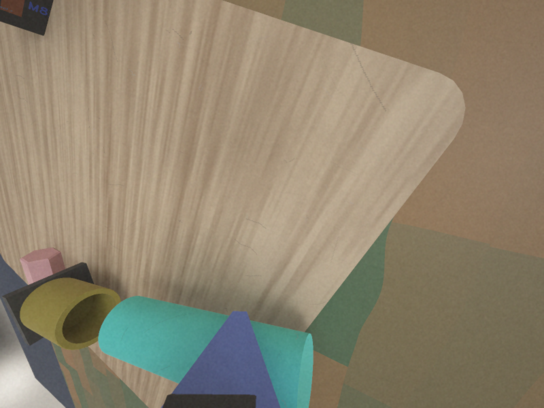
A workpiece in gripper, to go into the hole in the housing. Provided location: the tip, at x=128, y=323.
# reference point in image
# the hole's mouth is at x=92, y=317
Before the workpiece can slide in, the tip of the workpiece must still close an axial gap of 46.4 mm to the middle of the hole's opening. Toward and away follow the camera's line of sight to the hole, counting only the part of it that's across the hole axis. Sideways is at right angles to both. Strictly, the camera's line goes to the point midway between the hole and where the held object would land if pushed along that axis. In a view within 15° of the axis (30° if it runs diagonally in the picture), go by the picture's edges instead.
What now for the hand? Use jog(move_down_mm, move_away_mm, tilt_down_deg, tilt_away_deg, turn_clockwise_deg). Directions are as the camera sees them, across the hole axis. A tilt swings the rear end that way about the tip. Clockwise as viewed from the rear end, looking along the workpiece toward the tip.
jog(3.8, 7.6, 2, -1, 0)
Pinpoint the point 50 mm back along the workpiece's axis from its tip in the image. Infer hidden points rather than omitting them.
x=192, y=343
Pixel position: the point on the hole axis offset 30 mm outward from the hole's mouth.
x=117, y=327
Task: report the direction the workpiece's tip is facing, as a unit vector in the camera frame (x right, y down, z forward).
[-0.93, 0.01, 0.37]
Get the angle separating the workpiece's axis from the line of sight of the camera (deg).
41 deg
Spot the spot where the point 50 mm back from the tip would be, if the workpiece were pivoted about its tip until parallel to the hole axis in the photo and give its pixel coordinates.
x=188, y=347
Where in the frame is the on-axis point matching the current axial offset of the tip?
x=132, y=334
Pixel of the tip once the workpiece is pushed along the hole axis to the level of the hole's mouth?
x=87, y=308
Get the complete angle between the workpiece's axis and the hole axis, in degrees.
3 deg
